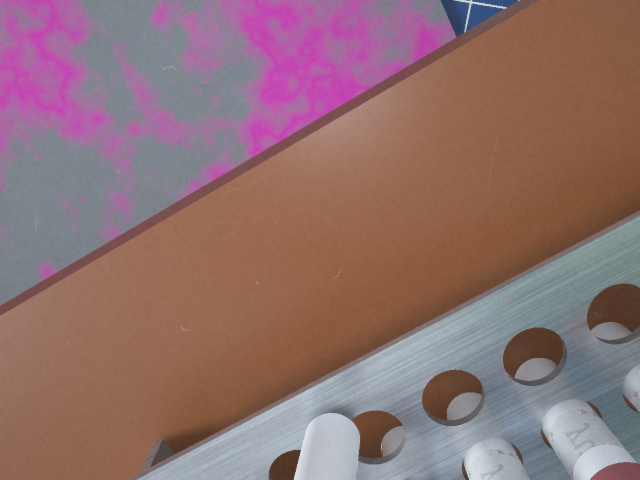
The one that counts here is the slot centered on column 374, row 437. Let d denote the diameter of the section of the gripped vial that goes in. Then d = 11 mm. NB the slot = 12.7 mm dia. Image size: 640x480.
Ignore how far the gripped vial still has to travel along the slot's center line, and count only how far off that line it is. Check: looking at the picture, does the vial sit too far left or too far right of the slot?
Too far left
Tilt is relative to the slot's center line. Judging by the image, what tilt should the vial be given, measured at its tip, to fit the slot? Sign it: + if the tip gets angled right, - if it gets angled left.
-6°
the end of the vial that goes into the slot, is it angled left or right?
right
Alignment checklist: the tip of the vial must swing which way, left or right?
left
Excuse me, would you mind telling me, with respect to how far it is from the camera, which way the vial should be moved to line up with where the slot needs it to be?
Farther from the camera
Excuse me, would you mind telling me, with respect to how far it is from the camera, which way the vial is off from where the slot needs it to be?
Too near the camera
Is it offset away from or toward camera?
Toward
